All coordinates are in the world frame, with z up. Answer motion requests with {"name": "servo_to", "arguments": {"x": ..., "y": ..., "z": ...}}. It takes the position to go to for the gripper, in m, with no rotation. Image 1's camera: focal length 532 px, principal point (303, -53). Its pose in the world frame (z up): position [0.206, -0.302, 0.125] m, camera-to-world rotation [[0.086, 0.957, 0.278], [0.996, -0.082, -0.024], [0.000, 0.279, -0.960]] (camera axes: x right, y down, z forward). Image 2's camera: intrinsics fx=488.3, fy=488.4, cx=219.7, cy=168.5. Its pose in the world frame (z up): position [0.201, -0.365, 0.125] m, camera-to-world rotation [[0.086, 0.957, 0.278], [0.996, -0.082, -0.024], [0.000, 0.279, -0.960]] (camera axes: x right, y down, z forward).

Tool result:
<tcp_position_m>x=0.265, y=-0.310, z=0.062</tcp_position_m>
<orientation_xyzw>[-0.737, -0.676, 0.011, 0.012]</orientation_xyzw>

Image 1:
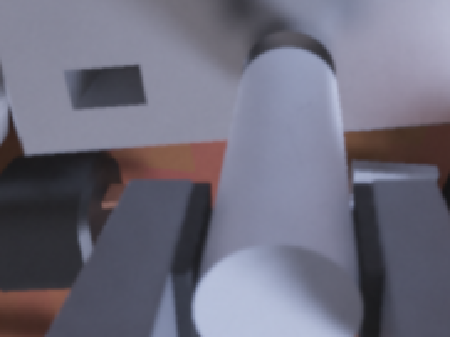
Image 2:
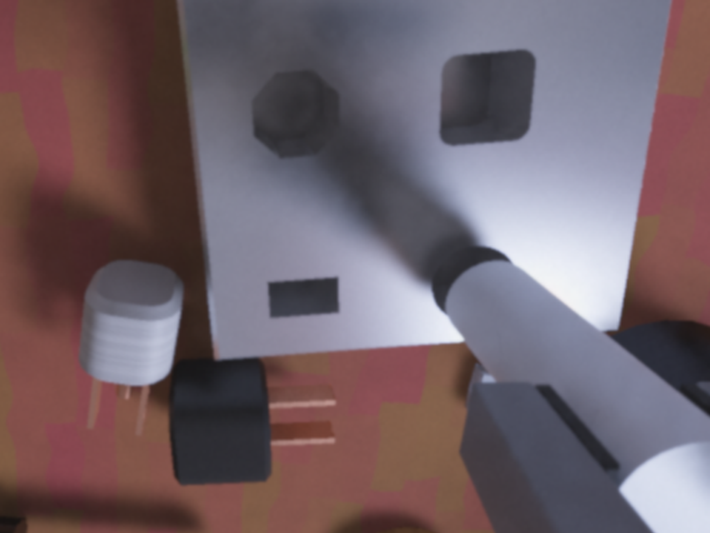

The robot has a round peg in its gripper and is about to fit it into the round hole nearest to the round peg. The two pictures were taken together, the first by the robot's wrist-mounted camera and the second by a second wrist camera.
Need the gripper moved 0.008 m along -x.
{"name": "servo_to", "arguments": {"x": 0.257, "y": -0.310, "z": 0.062}}
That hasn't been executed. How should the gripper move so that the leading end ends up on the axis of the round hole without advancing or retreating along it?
{"name": "servo_to", "arguments": {"x": 0.265, "y": -0.310, "z": 0.062}}
